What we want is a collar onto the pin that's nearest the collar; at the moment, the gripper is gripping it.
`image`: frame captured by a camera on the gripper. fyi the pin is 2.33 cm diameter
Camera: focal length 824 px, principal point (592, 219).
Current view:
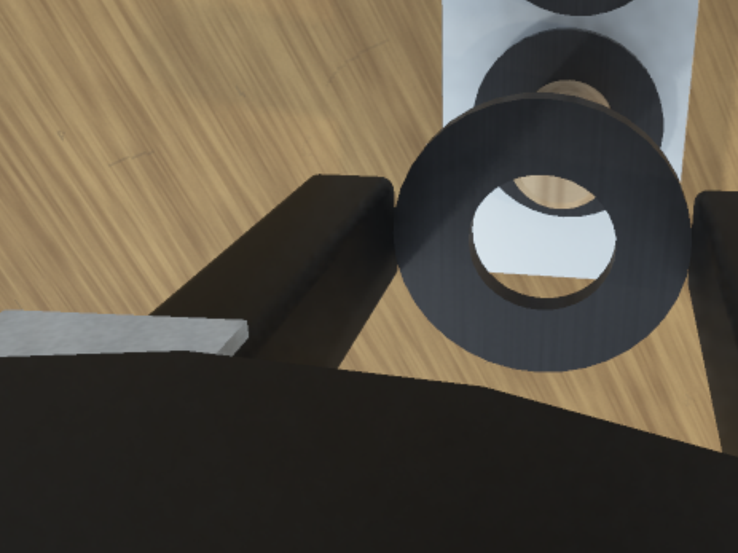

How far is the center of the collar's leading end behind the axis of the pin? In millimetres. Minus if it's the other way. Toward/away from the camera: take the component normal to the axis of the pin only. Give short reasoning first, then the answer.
Leading end at (544, 234), pin at (560, 161)
Gap along the axis ≈ 43.9 mm
Pushed straight on, it lands at (560, 161)
Its miss has a component of 0.2 px away from the viewer
Scale that way ≈ 4.44 px/mm
Offset = 0.2 / 4.44 = 0.0 mm
Answer: 0.0
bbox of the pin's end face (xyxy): [516, 117, 604, 203]
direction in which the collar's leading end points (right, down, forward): [0.02, -0.38, 0.92]
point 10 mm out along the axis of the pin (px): (557, 174)
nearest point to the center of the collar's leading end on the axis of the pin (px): (544, 233)
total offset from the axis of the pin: 0.1 mm
